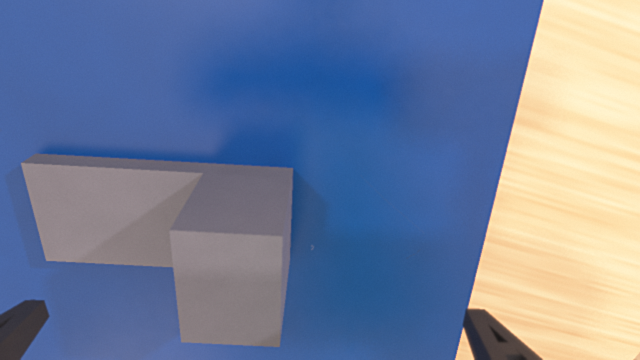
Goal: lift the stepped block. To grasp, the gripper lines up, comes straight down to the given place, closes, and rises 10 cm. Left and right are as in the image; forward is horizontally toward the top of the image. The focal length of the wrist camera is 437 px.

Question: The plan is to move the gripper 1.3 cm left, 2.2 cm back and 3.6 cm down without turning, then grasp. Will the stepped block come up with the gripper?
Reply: Yes

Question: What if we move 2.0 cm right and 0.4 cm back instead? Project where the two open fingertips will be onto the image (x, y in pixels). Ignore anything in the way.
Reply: (134, 322) and (544, 330)
